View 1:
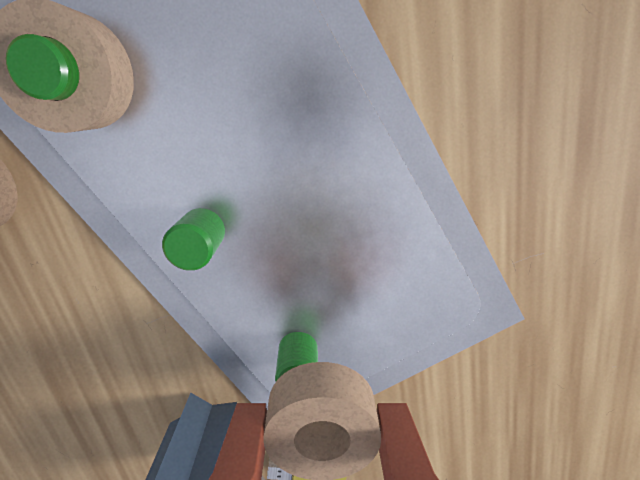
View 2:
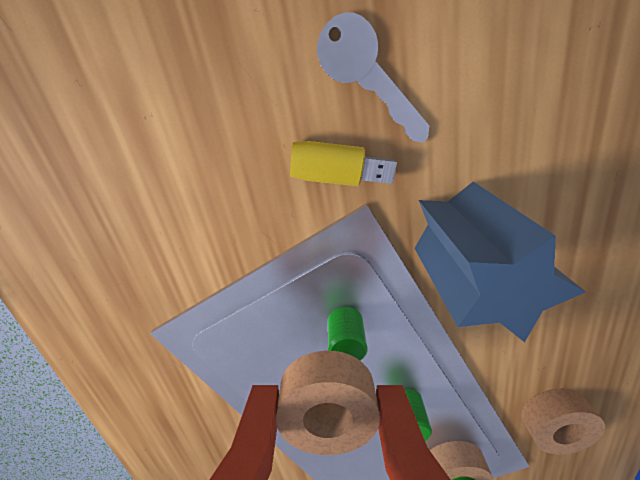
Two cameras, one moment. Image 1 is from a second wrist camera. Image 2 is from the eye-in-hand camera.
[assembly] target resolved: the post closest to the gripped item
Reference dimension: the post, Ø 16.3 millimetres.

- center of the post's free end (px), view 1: (296,380)
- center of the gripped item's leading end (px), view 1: (321,402)
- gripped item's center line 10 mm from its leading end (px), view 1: (321,428)
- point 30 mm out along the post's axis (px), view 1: (293,453)
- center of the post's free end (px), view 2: (348,352)
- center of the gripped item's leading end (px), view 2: (327,386)
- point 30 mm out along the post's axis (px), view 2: (354,420)
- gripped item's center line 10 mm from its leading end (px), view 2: (327,409)
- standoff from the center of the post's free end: 14 mm
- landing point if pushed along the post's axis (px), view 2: (326,358)
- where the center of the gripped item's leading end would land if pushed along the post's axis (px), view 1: (320,373)

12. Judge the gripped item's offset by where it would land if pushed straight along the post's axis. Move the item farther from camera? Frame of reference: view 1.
Yes

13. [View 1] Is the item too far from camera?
No

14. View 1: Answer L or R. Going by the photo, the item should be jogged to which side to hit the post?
L

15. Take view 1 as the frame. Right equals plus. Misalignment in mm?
9 mm

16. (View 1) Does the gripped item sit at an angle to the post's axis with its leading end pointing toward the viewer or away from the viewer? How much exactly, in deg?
2.7° toward

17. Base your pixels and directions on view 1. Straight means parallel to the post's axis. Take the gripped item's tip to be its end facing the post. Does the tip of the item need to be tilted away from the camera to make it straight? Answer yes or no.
yes

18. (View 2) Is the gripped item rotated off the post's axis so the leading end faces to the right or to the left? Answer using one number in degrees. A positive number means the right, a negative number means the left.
-0.7
